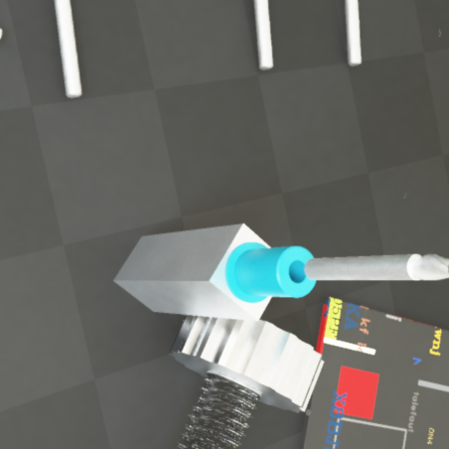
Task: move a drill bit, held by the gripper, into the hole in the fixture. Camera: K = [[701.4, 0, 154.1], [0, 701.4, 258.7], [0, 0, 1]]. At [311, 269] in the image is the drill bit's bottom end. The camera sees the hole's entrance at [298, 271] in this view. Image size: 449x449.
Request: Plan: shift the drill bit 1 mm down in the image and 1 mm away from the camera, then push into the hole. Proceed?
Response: Yes. It's already straight, so go ahead.

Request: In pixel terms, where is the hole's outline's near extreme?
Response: [288, 271]

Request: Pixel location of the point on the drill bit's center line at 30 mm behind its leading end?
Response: [410, 267]

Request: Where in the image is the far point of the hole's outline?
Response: [307, 271]

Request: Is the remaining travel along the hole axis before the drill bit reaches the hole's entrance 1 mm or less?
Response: no

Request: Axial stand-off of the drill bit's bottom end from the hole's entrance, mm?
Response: 6 mm

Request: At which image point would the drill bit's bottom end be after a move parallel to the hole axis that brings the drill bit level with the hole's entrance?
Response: [295, 269]

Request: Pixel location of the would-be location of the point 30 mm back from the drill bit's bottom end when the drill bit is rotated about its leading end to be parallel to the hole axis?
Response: [410, 267]
